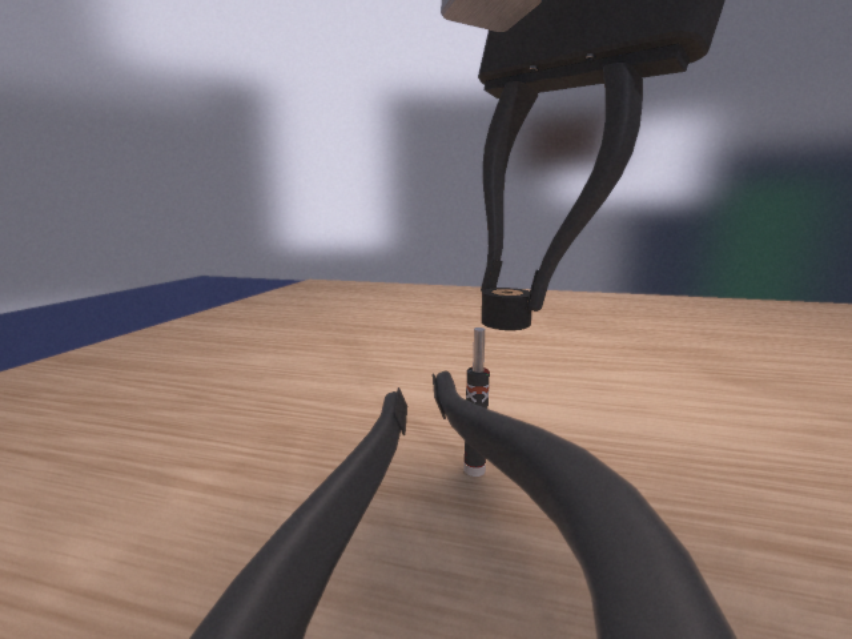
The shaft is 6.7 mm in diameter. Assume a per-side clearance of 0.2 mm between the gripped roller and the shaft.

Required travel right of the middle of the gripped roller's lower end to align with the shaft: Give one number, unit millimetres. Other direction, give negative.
-15

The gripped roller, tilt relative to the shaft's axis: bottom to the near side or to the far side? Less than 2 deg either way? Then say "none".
none

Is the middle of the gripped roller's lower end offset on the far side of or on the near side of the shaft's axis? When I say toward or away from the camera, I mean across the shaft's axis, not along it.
Far side

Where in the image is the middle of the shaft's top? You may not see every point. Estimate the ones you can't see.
[479, 329]

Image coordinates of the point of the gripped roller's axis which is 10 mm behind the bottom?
[506, 307]

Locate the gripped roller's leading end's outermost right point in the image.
[531, 325]

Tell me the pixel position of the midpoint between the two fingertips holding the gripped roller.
[508, 301]

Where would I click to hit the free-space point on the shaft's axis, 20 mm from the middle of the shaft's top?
[481, 295]

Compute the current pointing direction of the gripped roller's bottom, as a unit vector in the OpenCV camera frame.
[0.00, 0.97, 0.24]

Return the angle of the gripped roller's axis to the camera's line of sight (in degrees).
74.3

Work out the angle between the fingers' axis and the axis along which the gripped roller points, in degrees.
13.1

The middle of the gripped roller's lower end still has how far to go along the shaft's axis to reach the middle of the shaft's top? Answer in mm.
0 mm

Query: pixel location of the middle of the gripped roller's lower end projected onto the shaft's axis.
[479, 328]

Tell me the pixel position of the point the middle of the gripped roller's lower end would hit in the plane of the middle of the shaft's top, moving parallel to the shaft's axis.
[505, 324]

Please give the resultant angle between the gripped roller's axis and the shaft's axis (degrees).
0.2
